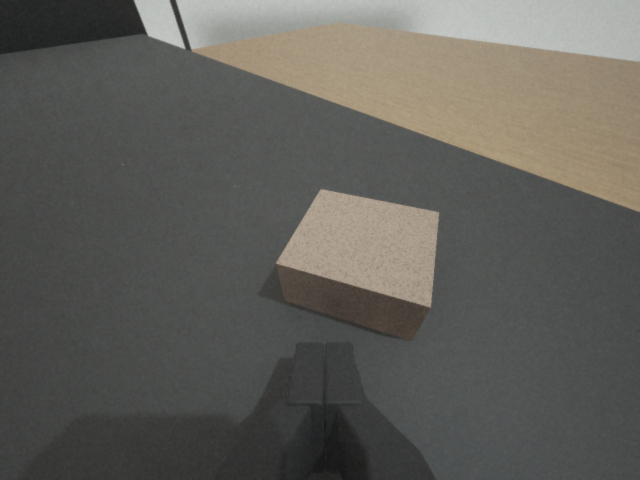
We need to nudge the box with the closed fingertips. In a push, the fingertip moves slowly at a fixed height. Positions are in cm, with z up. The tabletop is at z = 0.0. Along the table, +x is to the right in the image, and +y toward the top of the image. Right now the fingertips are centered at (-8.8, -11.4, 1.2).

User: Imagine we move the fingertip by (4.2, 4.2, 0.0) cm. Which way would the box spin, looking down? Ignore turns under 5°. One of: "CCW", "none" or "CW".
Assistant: CCW
